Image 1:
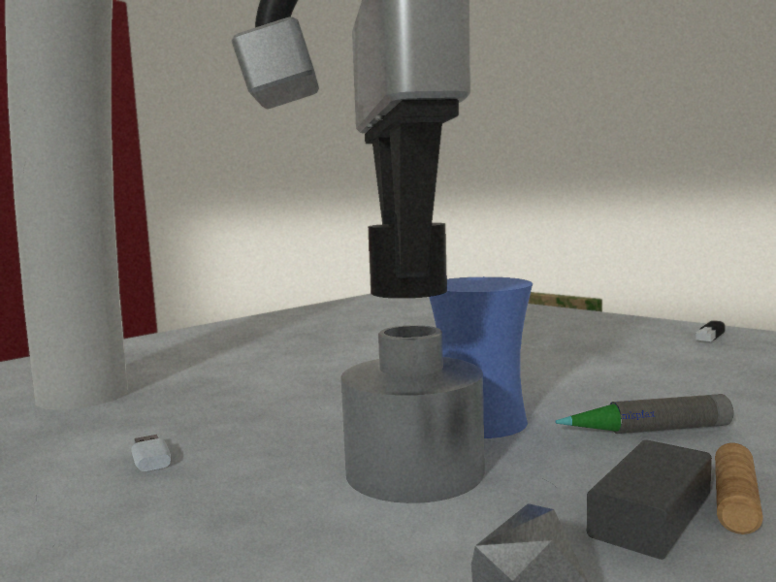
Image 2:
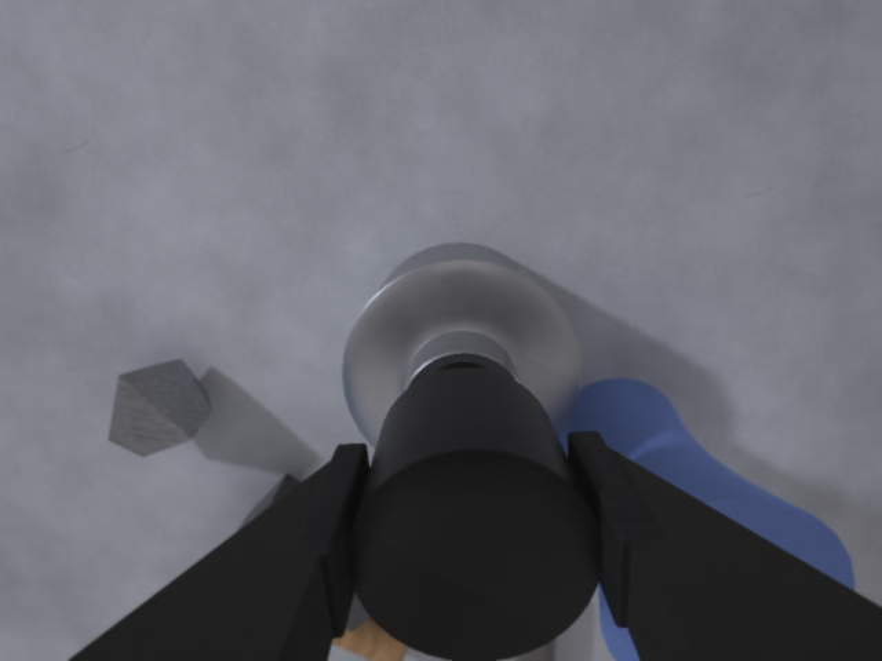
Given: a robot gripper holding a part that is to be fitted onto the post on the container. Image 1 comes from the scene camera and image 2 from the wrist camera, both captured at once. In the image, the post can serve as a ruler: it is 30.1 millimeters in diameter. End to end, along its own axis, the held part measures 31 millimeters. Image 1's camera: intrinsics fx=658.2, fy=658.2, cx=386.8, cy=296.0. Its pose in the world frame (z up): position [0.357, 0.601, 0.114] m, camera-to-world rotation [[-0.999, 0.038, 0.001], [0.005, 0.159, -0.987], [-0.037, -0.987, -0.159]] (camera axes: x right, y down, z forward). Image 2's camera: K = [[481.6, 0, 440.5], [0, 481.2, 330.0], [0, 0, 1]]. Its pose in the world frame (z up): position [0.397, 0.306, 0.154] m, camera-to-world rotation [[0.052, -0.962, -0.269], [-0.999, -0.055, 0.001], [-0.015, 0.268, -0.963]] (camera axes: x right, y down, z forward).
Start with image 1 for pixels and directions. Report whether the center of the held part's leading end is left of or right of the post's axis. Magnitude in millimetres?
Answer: 0.0 mm
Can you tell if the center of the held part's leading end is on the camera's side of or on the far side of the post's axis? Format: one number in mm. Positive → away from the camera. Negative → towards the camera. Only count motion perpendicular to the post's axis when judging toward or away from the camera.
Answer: 0.0
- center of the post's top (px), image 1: (410, 331)
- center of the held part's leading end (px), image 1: (408, 292)
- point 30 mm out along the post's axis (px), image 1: (408, 267)
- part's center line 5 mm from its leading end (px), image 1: (408, 281)
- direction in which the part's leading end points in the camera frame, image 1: [0.04, 0.99, 0.16]
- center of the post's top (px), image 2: (463, 410)
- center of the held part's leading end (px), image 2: (466, 450)
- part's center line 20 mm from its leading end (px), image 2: (471, 513)
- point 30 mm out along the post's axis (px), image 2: (468, 482)
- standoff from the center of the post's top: 18.6 mm
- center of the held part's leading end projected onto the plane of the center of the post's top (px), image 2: (463, 410)
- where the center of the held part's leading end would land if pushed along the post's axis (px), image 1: (410, 331)
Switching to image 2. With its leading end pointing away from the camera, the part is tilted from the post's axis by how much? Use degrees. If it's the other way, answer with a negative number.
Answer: 0
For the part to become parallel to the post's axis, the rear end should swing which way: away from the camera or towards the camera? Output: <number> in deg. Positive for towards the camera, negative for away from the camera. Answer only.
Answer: 0
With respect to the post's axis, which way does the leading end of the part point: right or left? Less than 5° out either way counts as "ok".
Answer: ok
